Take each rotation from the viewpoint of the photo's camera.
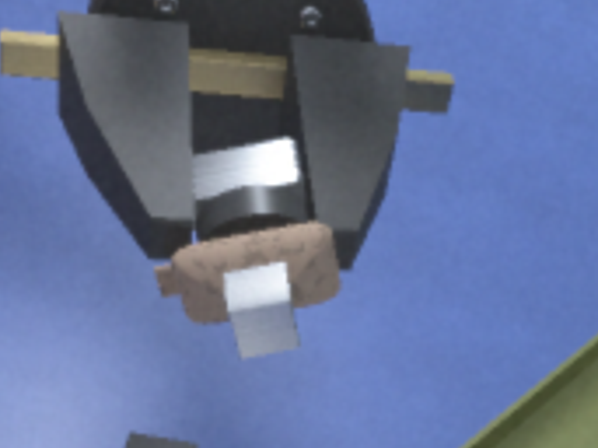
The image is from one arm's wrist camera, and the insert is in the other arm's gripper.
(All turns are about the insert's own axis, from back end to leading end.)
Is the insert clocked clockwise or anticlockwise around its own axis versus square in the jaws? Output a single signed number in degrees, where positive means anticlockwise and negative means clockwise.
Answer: +17

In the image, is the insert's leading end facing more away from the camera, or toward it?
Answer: toward
